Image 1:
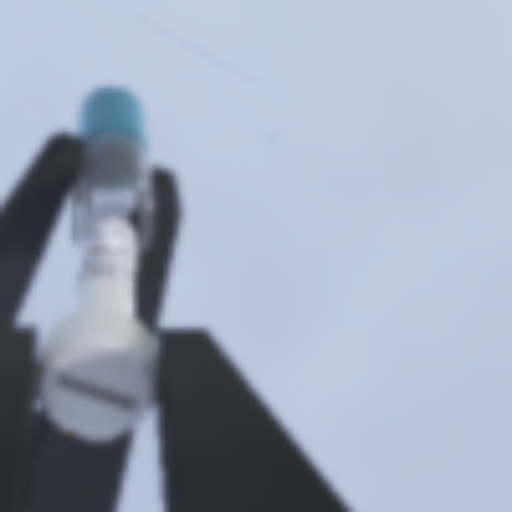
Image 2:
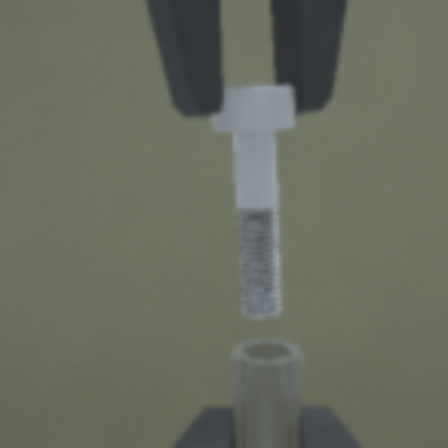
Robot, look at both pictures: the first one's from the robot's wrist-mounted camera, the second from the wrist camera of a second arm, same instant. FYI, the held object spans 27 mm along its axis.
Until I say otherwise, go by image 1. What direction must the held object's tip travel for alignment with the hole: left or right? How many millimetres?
0.2 mm right
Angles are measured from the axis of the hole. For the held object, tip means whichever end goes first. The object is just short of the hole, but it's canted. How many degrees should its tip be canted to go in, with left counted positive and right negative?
+3°
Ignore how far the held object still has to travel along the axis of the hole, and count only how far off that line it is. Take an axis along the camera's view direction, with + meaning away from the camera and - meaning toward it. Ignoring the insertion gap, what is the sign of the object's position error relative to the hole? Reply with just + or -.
-
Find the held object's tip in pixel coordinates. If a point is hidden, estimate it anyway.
(110, 237)
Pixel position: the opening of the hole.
(112, 227)
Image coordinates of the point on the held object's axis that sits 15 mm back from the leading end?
(103, 314)
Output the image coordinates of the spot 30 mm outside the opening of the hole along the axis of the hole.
(113, 391)
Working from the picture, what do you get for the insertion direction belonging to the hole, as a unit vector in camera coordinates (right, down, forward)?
[0.00, -0.34, 0.94]
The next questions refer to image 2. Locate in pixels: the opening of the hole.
(267, 350)
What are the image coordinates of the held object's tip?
(261, 311)
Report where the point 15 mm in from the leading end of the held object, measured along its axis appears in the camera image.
(256, 190)
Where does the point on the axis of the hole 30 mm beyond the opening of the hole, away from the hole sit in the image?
(267, 103)
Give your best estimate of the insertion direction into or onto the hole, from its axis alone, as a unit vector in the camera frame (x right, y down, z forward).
[0.00, 0.97, 0.25]
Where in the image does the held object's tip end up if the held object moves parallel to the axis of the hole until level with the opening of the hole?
(261, 347)
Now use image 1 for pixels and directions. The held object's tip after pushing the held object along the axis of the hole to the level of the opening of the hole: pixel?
(110, 217)
